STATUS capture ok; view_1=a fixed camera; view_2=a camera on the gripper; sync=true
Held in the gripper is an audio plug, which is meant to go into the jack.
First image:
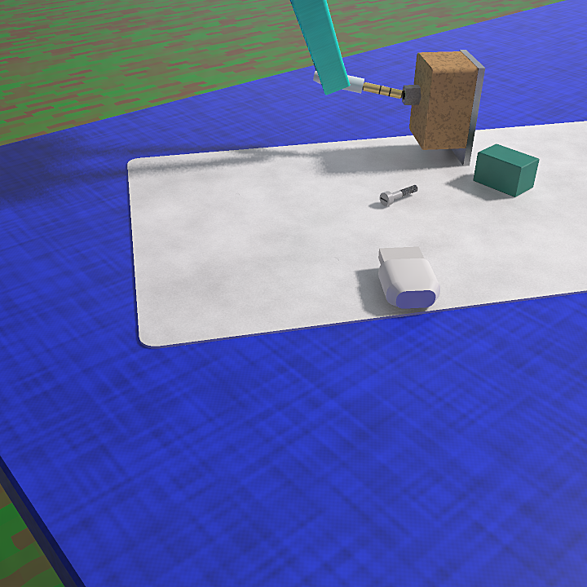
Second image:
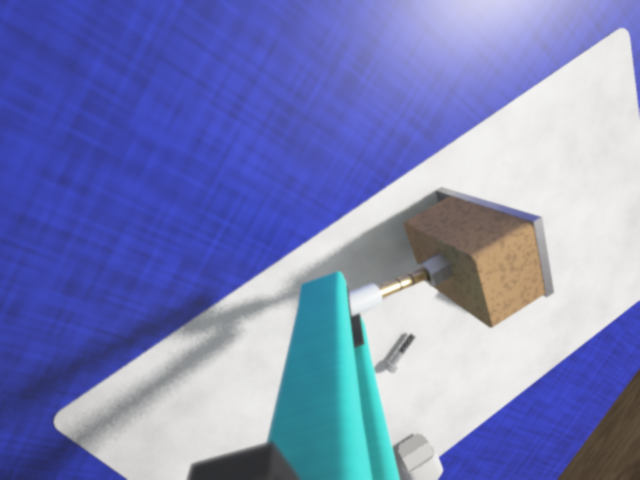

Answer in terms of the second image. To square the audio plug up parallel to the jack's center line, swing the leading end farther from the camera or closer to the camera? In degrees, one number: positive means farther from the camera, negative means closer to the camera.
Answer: -17
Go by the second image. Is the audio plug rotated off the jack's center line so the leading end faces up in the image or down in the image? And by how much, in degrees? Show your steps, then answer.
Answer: Leading end at (424,274)
30 mm back along its center line: (375,294)
If it were straight, that would be at (373,303)
The difference has a component of 7.5 px up in the image
At about 2.11 px/mm, that's 7.5 / 2.11 = 3.6 mm
Its tail end leans asin(3.6 / 30) = 7° that way, so its leading end points down in the image
Answer: 7° down
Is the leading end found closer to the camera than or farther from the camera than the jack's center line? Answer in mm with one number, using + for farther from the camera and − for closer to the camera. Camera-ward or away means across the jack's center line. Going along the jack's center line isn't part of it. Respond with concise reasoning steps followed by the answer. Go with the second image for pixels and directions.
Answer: The second image: leading end at (424,274), jack at (426,275)
The first image: leading end at (402,94), jack at (403,95)
Let g be the gap along the axis, d the offset away from the second image's camera, and s the offset downward in the second image
s ≈ -1.0 mm
In the second image it looks 0.6 mm out along the axis: 0.94 g + 0.33 d = 0.6
In the first image it looks -0.3 mm across the axis (down is positive): 0.95 d - 0.31 s = -0.3
Solving: g = 0.9 mm, d = -0.6 mm
Answer: -0.6
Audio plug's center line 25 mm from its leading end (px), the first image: (369,87)
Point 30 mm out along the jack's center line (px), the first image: (364,96)
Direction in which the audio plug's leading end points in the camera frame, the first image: [0.97, 0.23, -0.04]
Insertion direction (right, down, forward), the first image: [0.99, -0.06, 0.09]
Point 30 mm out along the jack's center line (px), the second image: (376,304)
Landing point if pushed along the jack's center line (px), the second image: (425,273)
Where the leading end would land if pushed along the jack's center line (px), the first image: (403,94)
